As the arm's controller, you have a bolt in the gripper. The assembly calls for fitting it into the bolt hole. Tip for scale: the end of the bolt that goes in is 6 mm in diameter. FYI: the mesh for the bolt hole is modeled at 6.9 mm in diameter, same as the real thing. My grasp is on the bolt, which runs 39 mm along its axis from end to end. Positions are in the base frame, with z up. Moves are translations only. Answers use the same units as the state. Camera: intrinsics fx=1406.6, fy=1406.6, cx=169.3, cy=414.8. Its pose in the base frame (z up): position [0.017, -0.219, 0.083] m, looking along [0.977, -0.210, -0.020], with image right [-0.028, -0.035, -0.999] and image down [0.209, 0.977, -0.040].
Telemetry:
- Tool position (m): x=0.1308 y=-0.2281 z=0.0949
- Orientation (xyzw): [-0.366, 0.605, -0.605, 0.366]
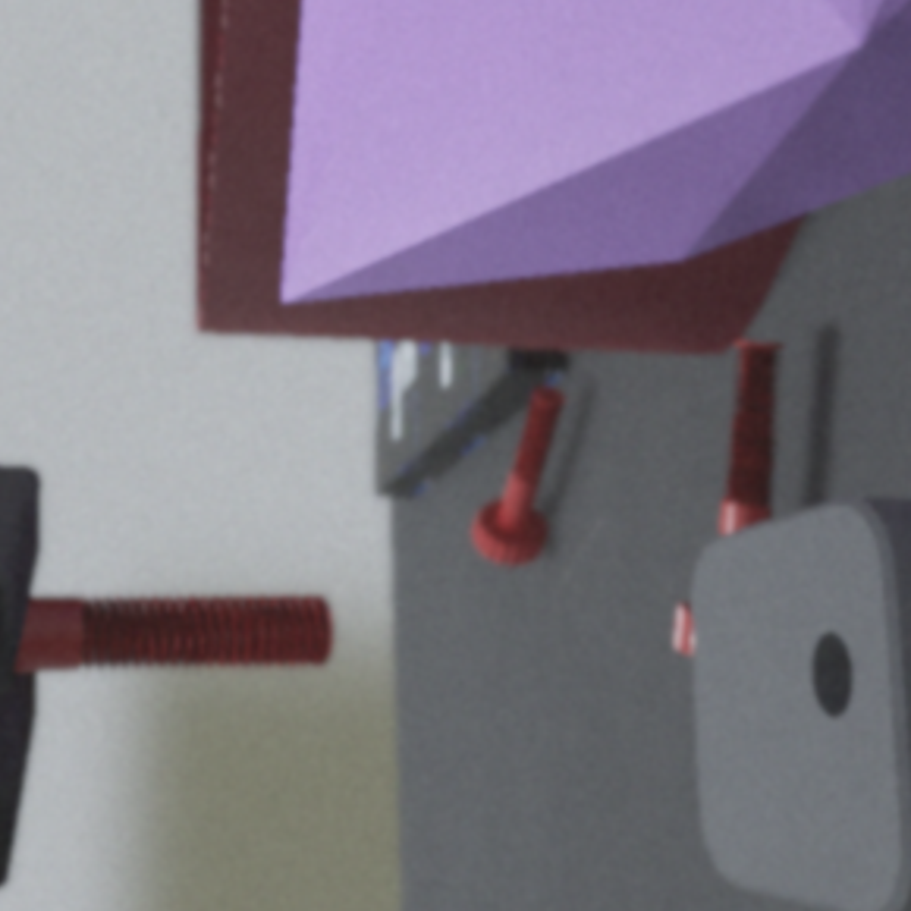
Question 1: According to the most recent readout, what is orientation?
[-0.366, 0.605, -0.605, 0.366]

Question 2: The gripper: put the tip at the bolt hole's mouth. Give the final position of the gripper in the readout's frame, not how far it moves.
x=0.1321 y=-0.2262 z=0.0534

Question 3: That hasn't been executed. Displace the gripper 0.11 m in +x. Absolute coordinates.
x=0.2408 y=-0.2281 z=0.0949
